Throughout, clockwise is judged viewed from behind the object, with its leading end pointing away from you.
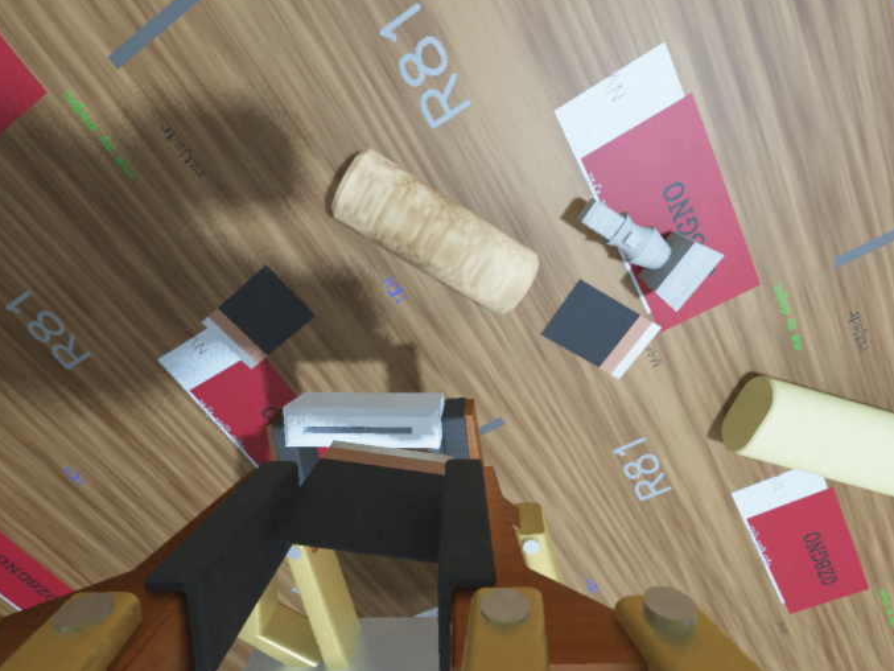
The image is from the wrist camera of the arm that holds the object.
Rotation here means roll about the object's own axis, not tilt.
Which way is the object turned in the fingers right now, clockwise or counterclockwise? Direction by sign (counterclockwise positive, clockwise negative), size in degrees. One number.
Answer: -9.0

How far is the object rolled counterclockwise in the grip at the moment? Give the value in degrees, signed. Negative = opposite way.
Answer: -9.0
